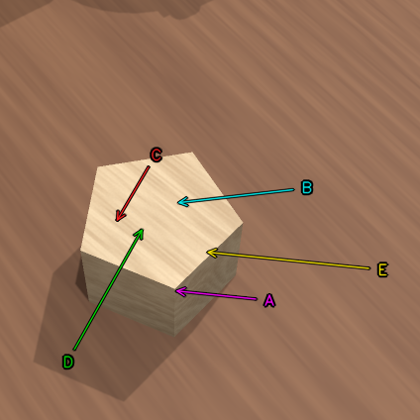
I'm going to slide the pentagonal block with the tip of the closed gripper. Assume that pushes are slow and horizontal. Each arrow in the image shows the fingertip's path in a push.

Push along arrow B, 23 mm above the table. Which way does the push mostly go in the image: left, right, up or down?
left

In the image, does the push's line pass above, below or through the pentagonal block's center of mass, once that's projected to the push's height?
Above it

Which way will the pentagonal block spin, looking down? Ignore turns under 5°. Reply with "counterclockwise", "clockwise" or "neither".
counterclockwise
